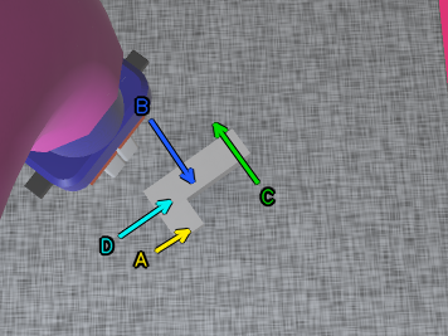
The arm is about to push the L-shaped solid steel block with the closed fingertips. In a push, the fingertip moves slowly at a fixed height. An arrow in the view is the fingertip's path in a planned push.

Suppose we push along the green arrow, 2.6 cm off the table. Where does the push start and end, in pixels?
From (257, 182) to (215, 124)

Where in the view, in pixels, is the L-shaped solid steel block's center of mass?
(194, 184)

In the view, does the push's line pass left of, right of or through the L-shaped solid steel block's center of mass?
Right of it

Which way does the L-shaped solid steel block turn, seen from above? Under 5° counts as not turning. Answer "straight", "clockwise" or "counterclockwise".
counterclockwise
